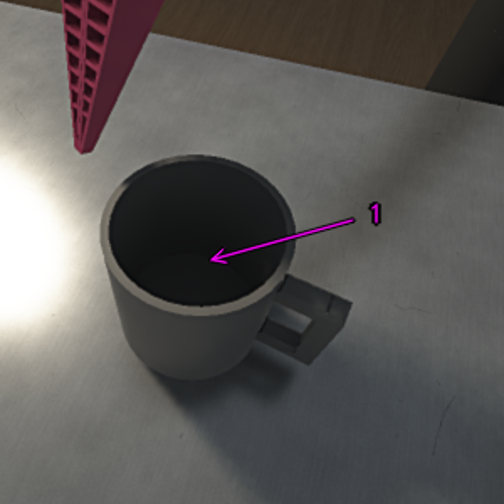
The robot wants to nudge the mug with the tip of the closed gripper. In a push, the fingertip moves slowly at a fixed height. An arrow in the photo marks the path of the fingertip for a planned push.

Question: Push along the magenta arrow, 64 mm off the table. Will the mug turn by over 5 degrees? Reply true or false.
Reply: false
